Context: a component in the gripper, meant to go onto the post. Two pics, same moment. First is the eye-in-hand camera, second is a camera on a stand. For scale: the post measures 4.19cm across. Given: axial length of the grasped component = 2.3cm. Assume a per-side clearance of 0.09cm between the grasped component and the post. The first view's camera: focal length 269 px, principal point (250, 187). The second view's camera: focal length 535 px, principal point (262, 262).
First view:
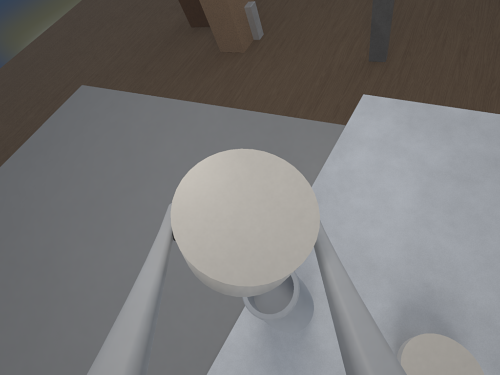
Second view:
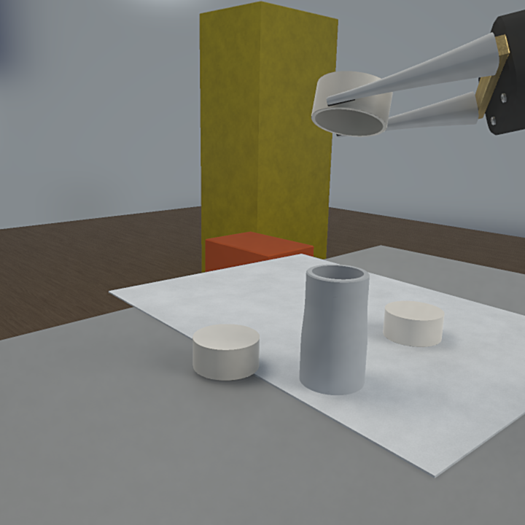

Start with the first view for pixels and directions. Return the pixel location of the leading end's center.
(242, 232)
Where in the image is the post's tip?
(269, 287)
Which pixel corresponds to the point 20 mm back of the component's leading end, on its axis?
(246, 212)
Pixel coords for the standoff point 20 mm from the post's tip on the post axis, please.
(261, 280)
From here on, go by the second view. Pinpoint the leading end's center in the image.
(348, 123)
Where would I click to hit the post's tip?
(337, 272)
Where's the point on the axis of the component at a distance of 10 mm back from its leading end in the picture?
(351, 108)
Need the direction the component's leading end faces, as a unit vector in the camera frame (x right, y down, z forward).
[-0.18, 0.98, -0.09]
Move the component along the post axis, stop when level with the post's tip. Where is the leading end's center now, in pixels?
(340, 267)
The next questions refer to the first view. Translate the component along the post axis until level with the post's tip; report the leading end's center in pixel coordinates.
(286, 285)
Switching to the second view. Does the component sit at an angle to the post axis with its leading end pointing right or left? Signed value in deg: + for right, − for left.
-6
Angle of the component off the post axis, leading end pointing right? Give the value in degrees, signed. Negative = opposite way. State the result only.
-6
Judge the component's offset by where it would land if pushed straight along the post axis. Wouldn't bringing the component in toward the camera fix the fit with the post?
Yes
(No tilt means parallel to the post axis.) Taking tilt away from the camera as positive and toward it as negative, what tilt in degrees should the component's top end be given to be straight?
-21°
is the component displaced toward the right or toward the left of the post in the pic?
toward the right
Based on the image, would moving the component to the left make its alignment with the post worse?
No
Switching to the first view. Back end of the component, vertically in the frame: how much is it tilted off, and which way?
3°, down
